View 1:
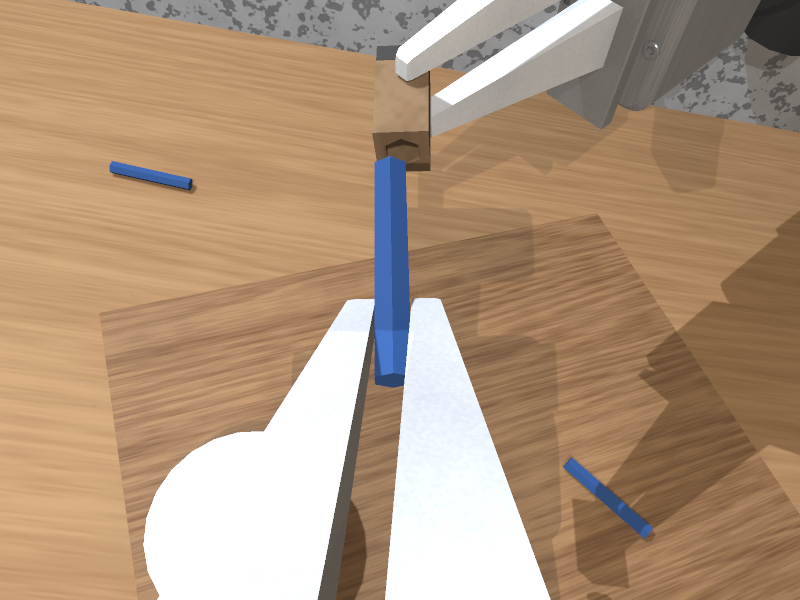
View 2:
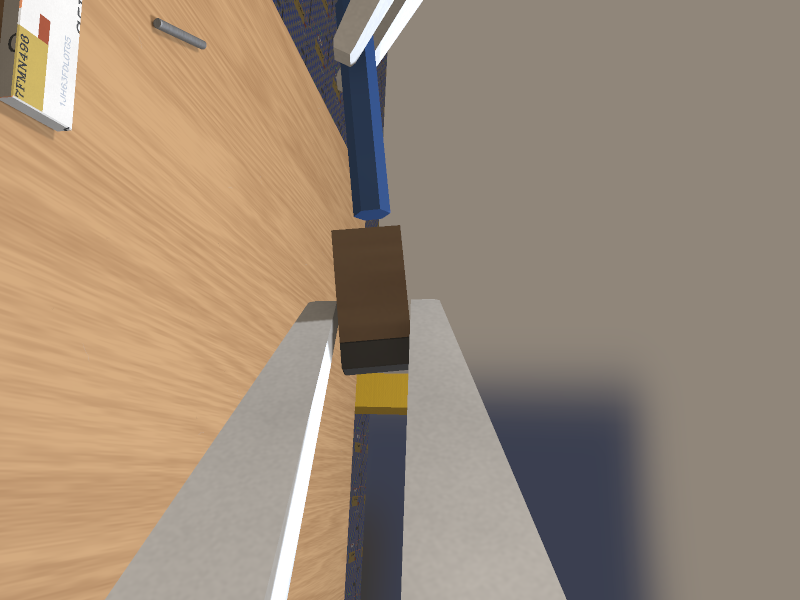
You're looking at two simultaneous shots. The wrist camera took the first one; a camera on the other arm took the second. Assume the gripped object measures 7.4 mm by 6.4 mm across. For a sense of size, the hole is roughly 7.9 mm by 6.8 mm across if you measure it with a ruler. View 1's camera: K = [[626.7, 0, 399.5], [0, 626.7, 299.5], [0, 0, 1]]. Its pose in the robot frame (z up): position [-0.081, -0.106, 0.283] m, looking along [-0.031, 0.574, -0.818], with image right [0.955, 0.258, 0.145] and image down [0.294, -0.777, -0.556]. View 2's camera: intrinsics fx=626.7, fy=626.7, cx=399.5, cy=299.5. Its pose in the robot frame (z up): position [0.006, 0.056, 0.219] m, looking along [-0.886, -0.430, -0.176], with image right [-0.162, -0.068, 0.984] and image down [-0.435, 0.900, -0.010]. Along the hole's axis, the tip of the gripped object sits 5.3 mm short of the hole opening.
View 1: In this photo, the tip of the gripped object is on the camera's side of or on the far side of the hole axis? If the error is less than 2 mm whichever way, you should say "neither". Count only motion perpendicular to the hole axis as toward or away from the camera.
neither
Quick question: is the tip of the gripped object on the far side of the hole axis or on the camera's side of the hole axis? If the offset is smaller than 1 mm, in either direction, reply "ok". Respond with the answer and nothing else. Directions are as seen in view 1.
camera's side
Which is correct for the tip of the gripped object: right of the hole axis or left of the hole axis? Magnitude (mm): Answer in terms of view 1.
left, 3 mm
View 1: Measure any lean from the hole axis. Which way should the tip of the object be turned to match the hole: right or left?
Right
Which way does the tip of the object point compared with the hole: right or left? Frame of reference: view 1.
Left
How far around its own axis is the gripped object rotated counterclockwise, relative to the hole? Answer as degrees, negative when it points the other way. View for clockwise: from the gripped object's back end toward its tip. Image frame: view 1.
-5
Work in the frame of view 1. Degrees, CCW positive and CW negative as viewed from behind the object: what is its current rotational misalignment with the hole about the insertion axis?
-5°
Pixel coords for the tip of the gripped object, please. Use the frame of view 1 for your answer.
[389, 167]
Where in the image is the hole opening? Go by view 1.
[402, 152]
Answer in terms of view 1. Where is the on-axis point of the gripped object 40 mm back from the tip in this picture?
[392, 346]
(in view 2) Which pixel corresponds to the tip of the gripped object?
[372, 214]
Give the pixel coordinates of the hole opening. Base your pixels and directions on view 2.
[366, 237]
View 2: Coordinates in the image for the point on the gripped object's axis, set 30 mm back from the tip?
[359, 74]
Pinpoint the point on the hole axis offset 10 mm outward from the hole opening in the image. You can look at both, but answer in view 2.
[361, 188]
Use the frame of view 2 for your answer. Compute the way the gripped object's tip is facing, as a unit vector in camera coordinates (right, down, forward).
[0.10, 0.98, -0.17]
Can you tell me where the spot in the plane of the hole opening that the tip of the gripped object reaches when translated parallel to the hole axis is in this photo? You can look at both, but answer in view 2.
[374, 240]
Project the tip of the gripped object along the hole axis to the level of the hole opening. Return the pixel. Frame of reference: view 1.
[390, 147]
